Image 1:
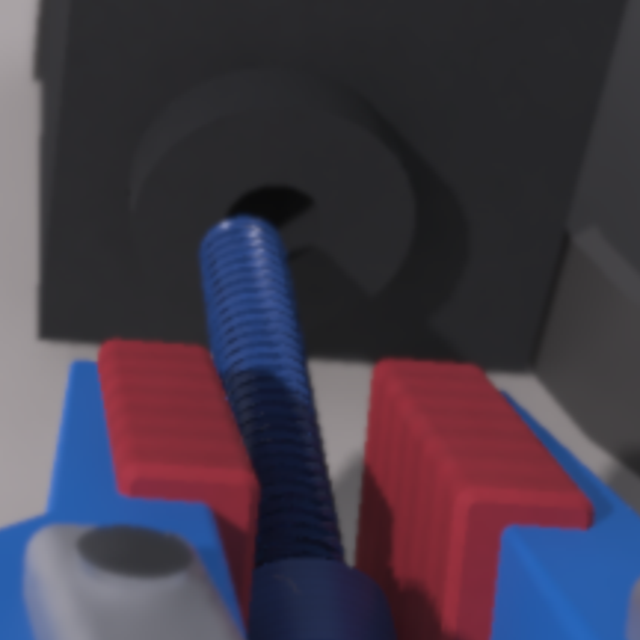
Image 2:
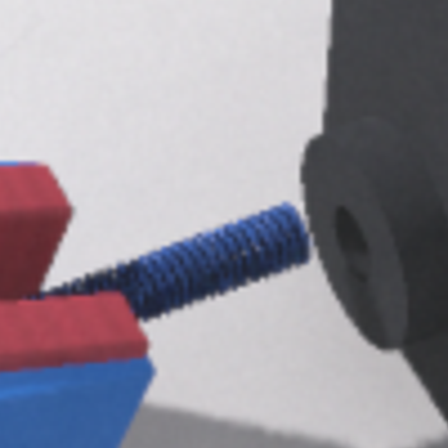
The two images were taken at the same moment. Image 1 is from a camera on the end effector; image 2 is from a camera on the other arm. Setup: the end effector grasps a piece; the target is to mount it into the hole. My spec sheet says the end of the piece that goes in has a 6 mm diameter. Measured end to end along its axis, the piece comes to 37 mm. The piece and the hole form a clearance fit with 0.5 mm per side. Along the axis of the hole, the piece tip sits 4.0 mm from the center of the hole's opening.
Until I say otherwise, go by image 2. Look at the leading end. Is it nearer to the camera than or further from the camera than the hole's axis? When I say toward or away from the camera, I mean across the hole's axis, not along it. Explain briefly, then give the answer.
Image 2: leading end at (297, 232), hole at (352, 244)
Image 1: leading end at (241, 250), hole at (273, 224)
Let g be the gap along the axis, d the offset away from image 2's camera, and s the offset downward in image 2
s ≈ -2.6 mm
In image 2 it looks 4.1 mm out along the axis: 0.94 g + 0.33 d = 4.1
In image 1 it looks -2.5 mm across the axis (right is positive): -0.8 d + 0.6 s = -2.5
Solving: g = 3.9 mm, d = 1.2 mm
So: Further
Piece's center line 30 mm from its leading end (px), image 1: (298, 600)
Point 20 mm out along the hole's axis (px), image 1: (312, 423)
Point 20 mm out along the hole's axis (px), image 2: (144, 320)
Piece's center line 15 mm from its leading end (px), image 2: (142, 289)
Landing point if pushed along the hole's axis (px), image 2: (338, 217)
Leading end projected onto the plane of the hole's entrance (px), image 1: (236, 215)
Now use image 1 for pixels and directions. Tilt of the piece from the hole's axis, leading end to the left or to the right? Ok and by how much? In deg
0 degrees
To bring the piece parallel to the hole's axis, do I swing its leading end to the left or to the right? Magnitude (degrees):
0 degrees
